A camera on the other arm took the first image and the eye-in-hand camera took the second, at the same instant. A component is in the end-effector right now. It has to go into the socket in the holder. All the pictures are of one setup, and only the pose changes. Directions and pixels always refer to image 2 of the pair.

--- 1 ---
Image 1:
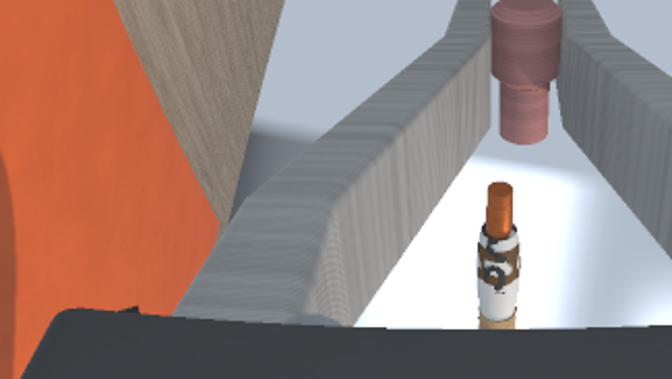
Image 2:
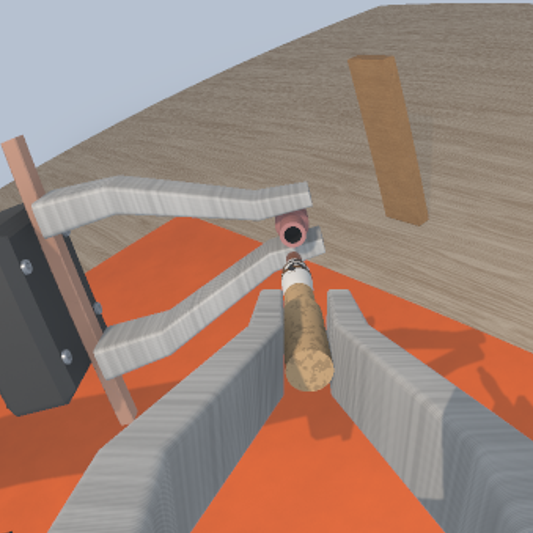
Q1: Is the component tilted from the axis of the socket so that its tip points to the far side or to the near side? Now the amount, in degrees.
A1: 0°

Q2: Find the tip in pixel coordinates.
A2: (293, 258)

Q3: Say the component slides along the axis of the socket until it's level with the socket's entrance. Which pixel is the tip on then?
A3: (292, 247)

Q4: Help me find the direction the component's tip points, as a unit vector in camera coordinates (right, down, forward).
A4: [-0.02, -0.44, 0.90]

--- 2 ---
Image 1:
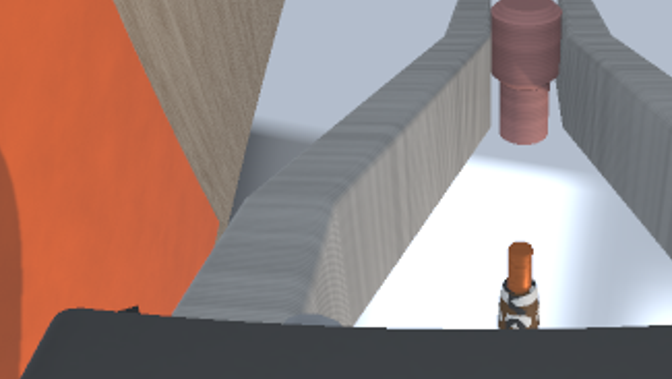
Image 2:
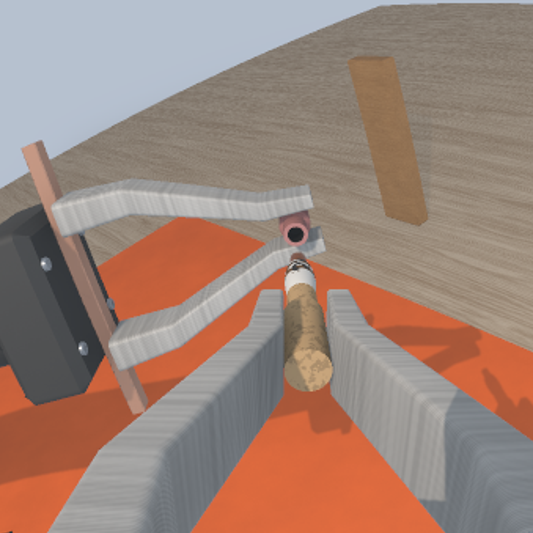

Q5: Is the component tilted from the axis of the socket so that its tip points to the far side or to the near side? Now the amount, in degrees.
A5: 0°

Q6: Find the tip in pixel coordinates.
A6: (298, 259)

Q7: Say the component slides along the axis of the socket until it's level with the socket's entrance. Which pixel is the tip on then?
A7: (295, 234)

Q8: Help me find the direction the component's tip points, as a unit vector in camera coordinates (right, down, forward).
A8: [0.00, -0.44, 0.90]

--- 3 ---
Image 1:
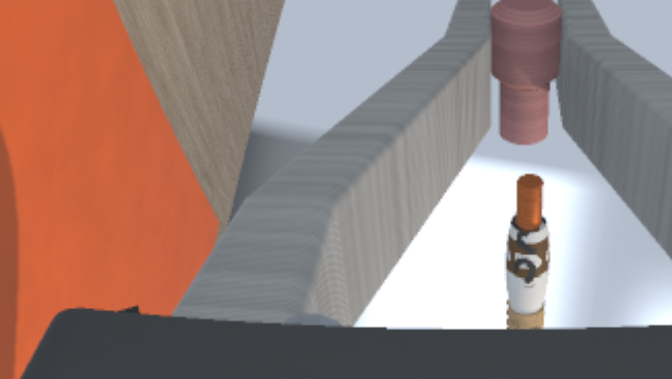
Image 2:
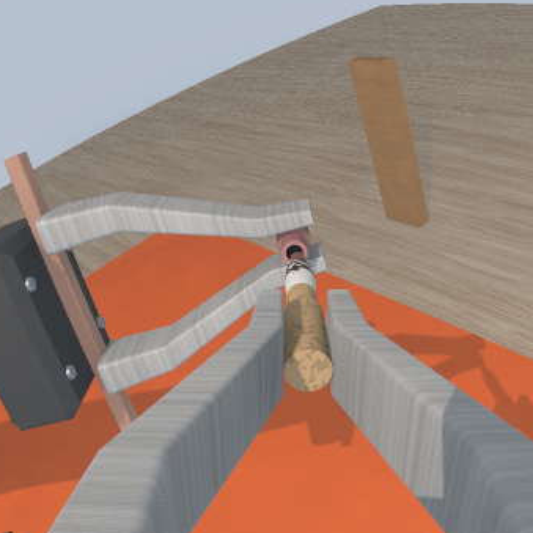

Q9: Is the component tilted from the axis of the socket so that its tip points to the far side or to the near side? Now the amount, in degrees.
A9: 0°

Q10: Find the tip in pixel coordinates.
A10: (298, 259)

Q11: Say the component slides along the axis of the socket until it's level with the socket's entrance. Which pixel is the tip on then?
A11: (297, 247)

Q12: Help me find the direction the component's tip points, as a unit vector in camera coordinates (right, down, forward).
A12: [0.00, -0.44, 0.90]

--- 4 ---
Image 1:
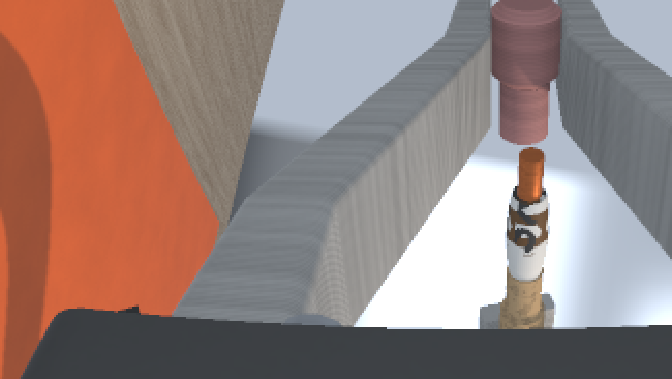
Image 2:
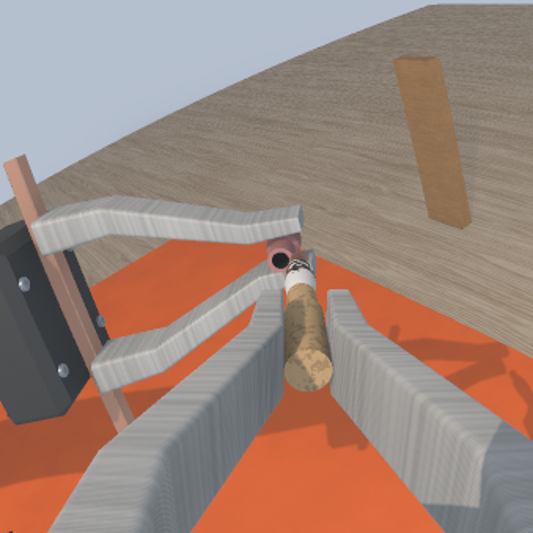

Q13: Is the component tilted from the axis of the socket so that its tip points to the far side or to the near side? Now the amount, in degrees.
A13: Far side, 1°

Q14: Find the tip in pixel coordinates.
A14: (298, 259)

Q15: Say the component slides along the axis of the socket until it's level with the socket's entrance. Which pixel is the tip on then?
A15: (299, 249)

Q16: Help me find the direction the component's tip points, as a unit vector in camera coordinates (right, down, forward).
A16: [0.00, -0.44, 0.90]

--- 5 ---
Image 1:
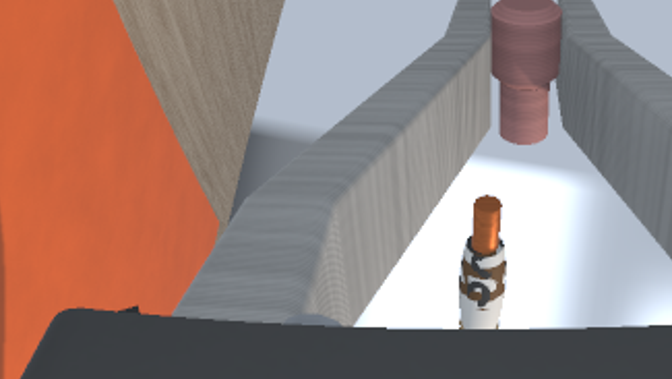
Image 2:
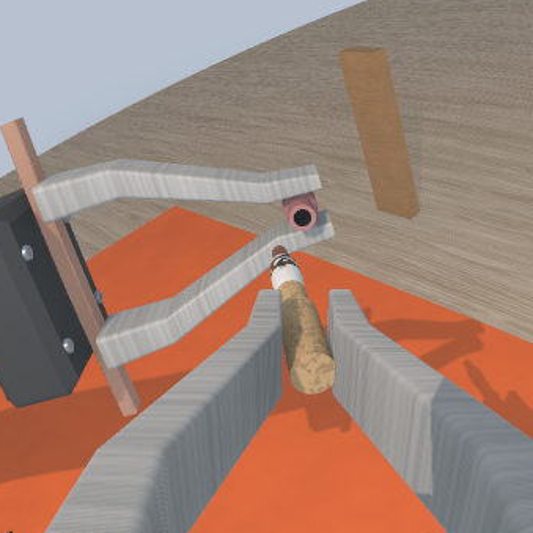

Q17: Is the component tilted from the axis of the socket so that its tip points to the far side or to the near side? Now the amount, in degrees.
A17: Near side, 3°

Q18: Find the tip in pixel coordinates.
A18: (279, 252)

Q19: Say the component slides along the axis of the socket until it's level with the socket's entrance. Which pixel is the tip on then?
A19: (278, 244)

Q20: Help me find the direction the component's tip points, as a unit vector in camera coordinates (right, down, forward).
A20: [-0.09, -0.47, 0.88]

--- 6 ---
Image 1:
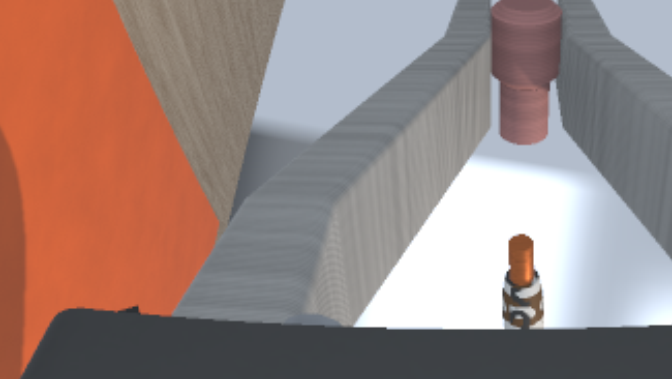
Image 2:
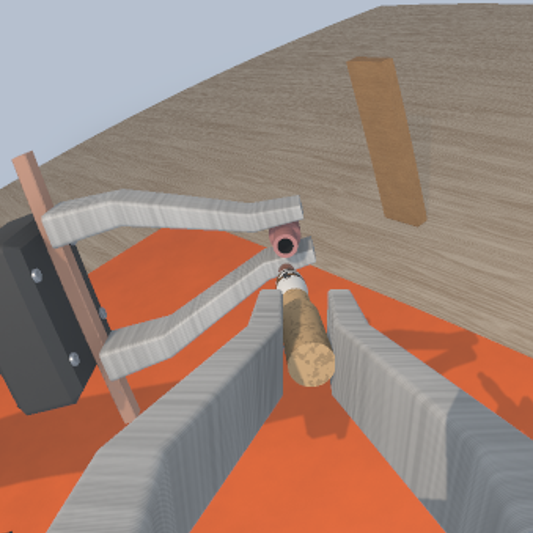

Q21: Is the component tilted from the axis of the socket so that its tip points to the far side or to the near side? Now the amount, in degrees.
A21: Far side, 4°

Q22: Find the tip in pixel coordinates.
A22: (286, 270)

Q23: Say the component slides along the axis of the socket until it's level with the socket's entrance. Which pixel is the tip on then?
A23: (285, 246)

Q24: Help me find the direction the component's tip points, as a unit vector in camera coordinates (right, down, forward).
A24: [-0.06, -0.37, 0.93]
